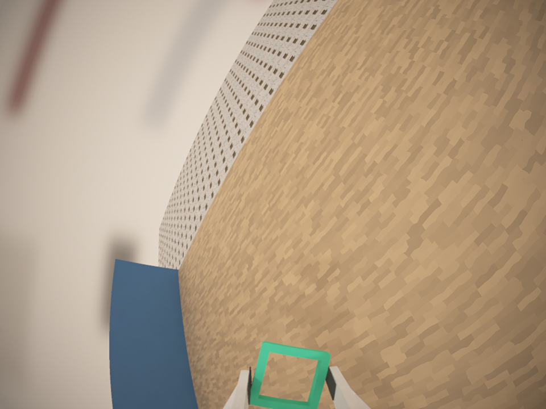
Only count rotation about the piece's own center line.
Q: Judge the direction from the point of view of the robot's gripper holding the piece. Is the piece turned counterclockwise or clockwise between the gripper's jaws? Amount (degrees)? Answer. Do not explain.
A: Clockwise, 13 degrees
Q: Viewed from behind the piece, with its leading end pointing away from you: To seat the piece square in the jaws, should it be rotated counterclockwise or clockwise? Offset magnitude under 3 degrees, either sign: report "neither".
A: Counterclockwise
